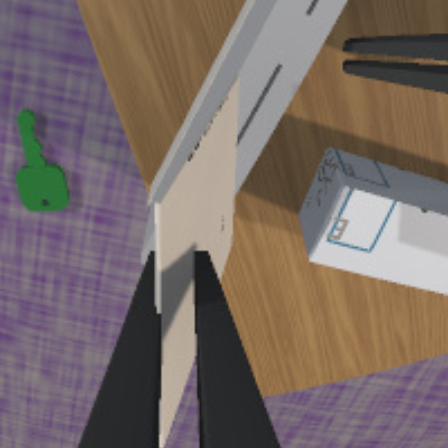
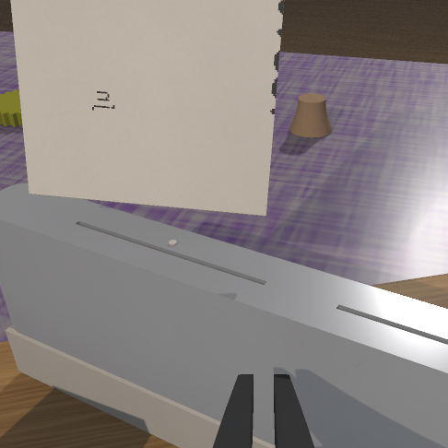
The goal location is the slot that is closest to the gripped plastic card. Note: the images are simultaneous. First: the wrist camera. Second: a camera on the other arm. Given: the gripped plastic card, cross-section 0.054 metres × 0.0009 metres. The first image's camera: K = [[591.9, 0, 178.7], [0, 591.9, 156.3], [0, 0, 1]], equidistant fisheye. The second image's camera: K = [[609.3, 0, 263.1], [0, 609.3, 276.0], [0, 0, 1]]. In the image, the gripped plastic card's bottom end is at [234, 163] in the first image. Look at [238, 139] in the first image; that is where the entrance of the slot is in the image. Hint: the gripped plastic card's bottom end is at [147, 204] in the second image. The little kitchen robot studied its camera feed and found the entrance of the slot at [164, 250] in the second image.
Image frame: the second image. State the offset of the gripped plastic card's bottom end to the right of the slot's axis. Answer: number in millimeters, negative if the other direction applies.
-2.4
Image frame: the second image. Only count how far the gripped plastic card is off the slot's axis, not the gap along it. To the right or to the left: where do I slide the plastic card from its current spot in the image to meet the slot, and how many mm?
To the right, 2.4 mm
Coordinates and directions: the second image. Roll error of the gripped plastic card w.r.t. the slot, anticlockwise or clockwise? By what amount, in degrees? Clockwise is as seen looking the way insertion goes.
Anticlockwise, 25°
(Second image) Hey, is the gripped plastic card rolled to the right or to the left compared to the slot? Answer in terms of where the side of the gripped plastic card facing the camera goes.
Right
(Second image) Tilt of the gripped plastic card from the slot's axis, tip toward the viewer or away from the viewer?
Toward
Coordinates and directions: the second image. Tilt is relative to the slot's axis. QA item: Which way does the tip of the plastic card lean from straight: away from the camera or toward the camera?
The tip leans 8° toward the camera.
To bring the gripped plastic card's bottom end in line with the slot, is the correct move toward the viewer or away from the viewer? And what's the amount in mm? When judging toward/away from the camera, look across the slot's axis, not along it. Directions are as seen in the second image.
Toward, 2.2 mm
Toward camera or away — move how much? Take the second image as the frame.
2.2 mm toward the camera.
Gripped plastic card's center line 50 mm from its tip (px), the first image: [201, 245]
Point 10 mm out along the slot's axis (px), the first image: [239, 153]
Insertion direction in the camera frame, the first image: [0.06, -0.43, 0.90]
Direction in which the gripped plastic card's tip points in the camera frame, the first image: [0.23, -0.35, 0.91]
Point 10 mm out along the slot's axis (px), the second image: [159, 213]
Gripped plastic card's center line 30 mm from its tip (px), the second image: [146, 66]
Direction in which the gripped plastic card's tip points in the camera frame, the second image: [-0.08, 0.90, 0.44]
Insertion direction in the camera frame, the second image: [0.01, 0.81, 0.58]
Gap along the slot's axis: 11.3 mm
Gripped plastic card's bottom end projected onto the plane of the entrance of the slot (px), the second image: [153, 246]
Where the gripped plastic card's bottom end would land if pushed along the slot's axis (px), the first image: [233, 148]
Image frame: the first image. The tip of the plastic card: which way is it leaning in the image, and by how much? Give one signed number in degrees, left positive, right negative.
-9°
